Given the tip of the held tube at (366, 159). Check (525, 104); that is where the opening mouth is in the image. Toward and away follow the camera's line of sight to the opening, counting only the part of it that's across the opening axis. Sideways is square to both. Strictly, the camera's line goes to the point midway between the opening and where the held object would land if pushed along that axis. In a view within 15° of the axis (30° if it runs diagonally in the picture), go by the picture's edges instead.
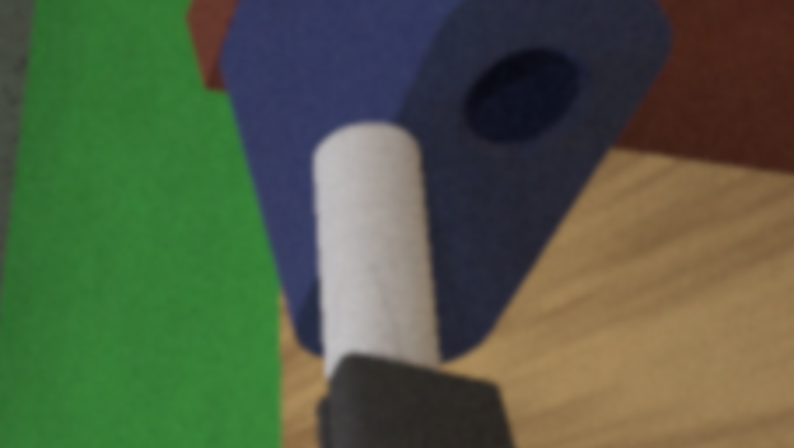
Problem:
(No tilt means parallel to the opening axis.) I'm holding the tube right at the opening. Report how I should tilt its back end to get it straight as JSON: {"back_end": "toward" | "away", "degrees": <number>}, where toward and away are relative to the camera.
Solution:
{"back_end": "toward", "degrees": 5}

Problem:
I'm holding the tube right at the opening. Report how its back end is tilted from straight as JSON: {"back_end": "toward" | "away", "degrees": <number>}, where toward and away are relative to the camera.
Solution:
{"back_end": "away", "degrees": 5}

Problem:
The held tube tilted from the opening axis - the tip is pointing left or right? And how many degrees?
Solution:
right, 12 deg

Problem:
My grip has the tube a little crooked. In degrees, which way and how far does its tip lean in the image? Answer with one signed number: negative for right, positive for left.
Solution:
-12°

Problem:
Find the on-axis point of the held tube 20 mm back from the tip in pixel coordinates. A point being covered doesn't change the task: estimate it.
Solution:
(379, 336)

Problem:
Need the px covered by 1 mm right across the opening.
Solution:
11.1

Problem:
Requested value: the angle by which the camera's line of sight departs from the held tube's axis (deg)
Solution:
51 deg

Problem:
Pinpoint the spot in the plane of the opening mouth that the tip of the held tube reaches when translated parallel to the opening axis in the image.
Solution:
(363, 150)

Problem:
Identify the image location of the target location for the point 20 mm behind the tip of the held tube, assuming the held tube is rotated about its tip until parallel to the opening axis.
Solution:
(419, 312)
